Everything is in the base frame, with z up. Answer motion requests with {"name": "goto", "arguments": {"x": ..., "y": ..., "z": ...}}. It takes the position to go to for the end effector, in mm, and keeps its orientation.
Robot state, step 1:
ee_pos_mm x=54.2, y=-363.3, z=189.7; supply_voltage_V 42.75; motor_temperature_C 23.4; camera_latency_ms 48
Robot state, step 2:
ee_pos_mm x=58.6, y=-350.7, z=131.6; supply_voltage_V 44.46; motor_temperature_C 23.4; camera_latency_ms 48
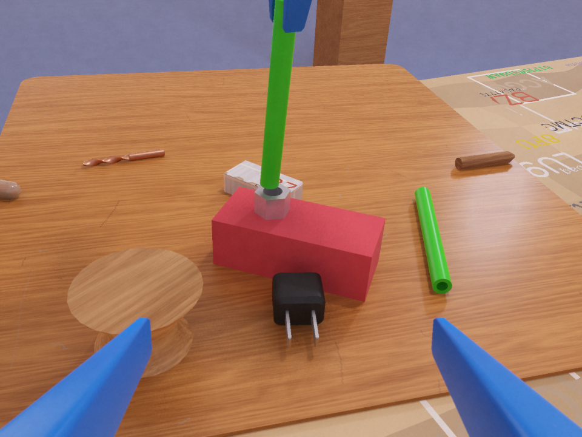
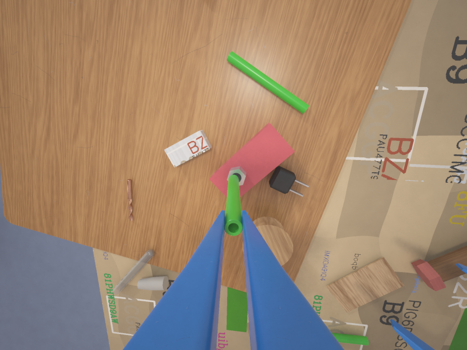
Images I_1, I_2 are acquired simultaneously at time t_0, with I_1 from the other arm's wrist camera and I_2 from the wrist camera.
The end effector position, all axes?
x=58.6, y=-350.7, z=131.6

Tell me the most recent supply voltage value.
44.46 V

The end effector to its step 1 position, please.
{"name": "goto", "arguments": {"x": 54.2, "y": -363.3, "z": 189.7}}

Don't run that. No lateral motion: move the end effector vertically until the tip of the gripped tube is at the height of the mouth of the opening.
{"name": "goto", "arguments": {"x": 58.6, "y": -350.7, "z": 128.1}}
